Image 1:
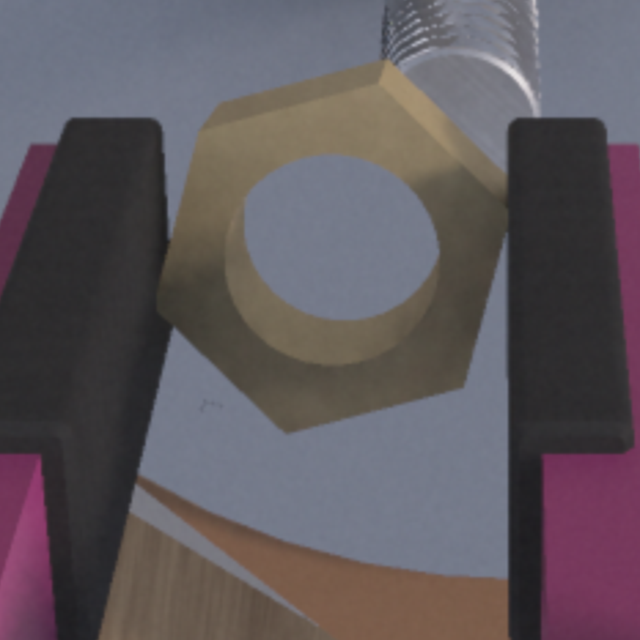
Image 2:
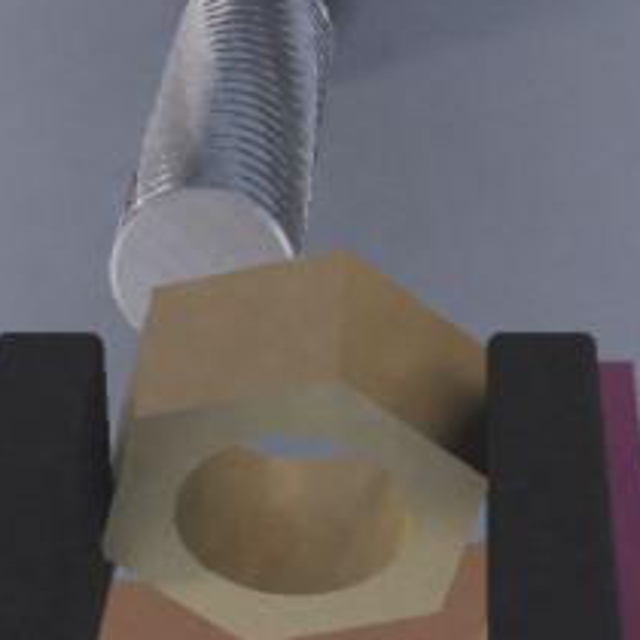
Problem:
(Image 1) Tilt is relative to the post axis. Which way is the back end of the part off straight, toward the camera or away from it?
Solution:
Toward the camera, by 17°.

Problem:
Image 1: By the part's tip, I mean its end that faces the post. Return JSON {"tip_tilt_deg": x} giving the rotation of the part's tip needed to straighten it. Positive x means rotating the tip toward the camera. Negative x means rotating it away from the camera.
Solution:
{"tip_tilt_deg": 17}

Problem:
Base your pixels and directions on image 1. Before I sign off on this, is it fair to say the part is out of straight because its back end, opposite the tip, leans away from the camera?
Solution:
No

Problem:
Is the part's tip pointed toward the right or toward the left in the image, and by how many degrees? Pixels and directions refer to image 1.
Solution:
Toward the right, 2°

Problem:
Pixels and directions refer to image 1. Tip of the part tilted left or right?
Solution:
Right

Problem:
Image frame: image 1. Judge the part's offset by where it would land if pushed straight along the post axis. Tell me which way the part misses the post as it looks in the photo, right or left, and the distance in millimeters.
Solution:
Left, 6.9 millimeters

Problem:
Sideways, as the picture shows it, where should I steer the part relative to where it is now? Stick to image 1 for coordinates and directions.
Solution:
Further right

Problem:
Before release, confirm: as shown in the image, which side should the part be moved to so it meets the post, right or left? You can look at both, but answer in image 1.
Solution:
Right
